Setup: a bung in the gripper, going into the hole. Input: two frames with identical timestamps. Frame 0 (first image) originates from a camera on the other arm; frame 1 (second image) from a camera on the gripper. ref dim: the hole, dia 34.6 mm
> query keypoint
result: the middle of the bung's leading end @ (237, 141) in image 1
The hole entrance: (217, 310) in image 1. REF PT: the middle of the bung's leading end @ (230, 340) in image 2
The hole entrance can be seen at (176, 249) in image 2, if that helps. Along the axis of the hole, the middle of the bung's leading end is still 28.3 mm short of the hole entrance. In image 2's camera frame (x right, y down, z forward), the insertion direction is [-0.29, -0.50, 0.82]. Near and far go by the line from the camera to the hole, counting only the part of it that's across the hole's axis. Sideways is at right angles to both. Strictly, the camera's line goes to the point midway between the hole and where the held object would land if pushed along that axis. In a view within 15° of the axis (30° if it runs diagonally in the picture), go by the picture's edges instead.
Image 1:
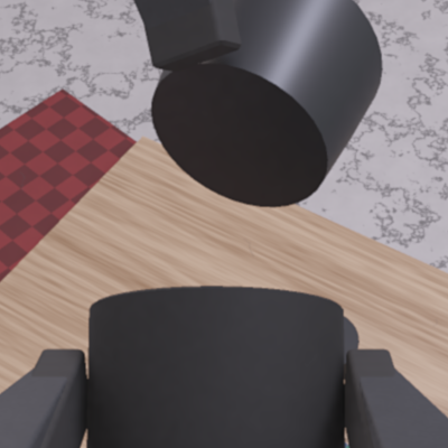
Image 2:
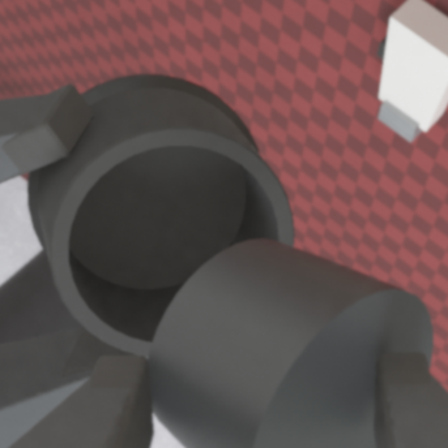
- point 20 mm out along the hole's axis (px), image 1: (217, 189)
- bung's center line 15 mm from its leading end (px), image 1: (269, 79)
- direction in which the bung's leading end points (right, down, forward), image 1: [-0.35, 0.82, -0.45]
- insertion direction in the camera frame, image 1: [0.00, 1.00, -0.10]
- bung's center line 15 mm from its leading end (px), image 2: (306, 388)
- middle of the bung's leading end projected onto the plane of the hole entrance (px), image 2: (190, 261)
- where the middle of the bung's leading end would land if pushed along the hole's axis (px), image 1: (237, 311)
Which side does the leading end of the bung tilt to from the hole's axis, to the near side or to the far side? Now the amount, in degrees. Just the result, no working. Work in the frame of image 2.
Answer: 19 degrees to the near side
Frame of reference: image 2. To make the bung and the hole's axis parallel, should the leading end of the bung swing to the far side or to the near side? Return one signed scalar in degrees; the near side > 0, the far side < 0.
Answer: -19
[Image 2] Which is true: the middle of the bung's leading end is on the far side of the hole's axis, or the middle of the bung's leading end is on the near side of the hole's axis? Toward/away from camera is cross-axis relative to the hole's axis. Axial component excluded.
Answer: far side
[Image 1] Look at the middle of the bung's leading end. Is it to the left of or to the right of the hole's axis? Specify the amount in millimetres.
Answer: 3.3 mm right
